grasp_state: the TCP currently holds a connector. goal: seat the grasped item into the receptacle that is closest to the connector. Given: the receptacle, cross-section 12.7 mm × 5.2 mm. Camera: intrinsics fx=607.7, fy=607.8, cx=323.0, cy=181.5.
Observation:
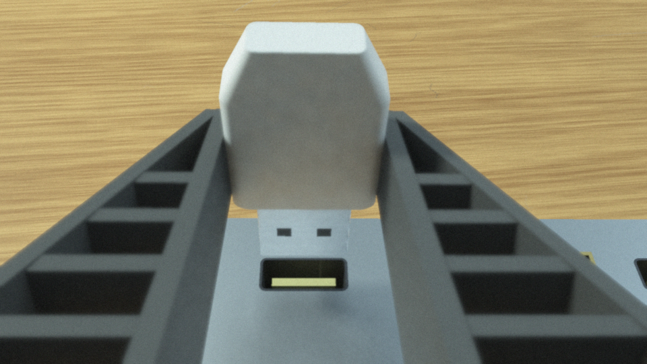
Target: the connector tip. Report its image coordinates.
(304,243)
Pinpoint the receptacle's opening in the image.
(303,274)
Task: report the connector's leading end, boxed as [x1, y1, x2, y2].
[260, 230, 346, 256]
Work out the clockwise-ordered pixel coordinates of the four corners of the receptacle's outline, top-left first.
(262,259), (344,260), (346,288), (261,288)
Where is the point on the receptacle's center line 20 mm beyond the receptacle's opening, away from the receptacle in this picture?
(304,188)
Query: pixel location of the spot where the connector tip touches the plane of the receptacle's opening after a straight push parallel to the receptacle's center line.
(303,274)
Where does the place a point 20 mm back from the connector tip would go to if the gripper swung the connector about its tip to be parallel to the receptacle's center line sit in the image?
(304,143)
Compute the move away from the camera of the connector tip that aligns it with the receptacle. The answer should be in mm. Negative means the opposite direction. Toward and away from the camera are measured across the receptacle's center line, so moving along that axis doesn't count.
0.0
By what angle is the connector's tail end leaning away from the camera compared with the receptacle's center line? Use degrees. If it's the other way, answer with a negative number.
-0.3
